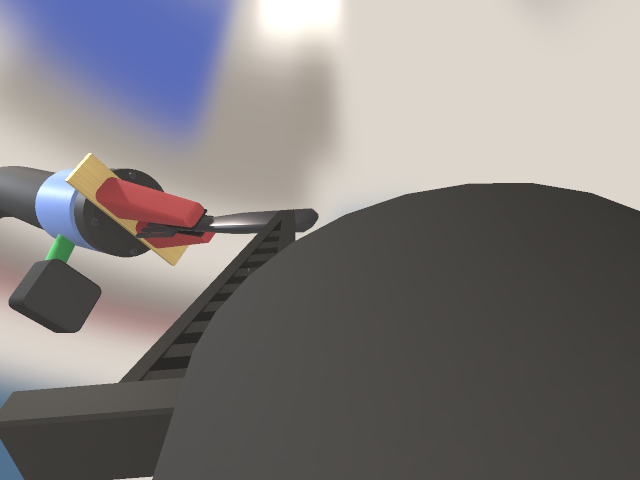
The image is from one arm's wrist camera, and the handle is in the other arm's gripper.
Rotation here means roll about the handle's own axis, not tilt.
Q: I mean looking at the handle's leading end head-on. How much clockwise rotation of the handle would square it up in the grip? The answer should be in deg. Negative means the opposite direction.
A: -12
